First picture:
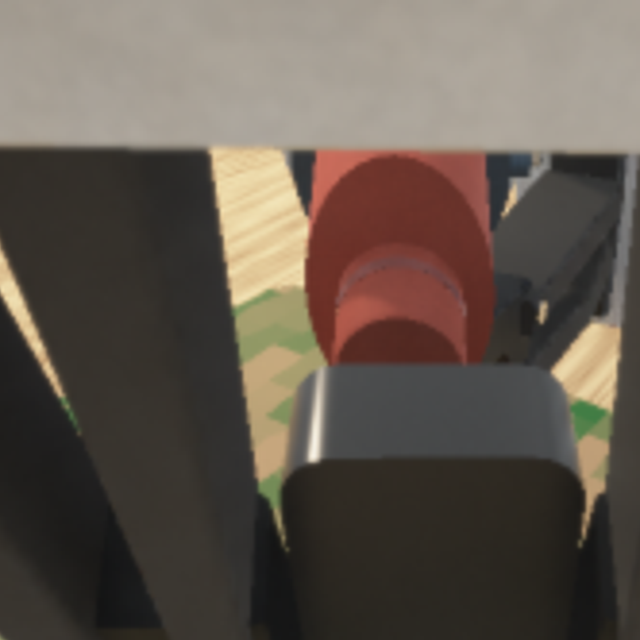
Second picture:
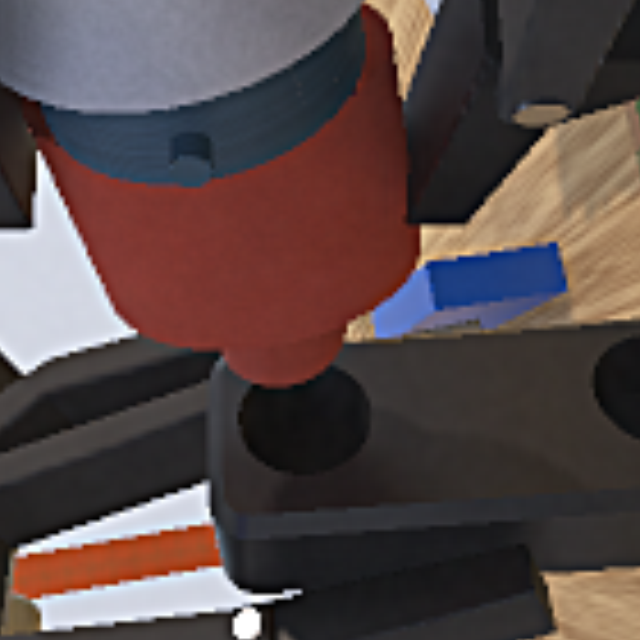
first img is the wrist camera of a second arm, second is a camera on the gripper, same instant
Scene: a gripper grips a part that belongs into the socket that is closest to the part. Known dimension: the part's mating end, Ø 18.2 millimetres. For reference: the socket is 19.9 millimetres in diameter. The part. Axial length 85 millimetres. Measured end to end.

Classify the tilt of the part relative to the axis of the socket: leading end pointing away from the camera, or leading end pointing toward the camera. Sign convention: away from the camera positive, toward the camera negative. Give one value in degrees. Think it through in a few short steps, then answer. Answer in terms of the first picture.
Leading end at (400, 374)
50 mm back along its center line: (402, 175)
If it were straight, that would be at (403, 209)
The difference has a component of 35.1 px toward the camera
At about 6.3 px/mm, that's 35.1 / 6.3 = 5.6 mm
Its tail end leans asin(5.6 / 50) = 6° that way, so its leading end points away from the camera
So: 6
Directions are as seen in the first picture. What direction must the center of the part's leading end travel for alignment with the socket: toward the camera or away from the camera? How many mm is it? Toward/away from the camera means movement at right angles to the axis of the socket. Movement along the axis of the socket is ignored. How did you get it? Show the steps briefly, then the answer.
The first picture: leading end at (400, 374), socket at (421, 459)
The second picture: leading end at (283, 334), socket at (304, 415)
Let g be the gap along the axis, d the offset away from the first picture's camera, and s the offset to the right in the first picture
s ≈ -2.8 mm
In the first picture it looks 11.2 mm out along the axis: 0.59 g - 0.81 d - 0.02 s = 11.2
In the second picture it looks -1.8 mm across the axis (right is positive): 1.0 d + 0.01 s = -1.8
Solving: g = 16.5 mm, d = -1.8 mm
So: 1.8 mm away
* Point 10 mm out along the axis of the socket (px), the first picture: (420, 413)
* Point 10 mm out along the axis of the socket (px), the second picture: (300, 376)
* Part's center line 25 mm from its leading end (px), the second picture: (248, 215)
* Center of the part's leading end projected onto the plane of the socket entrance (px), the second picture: (291, 401)
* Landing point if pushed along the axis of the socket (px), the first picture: (398, 447)
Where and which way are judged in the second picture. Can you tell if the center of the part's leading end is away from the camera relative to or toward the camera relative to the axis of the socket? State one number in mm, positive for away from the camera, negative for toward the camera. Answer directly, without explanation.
2.8
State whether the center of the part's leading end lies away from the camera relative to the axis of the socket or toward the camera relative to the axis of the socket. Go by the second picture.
Away
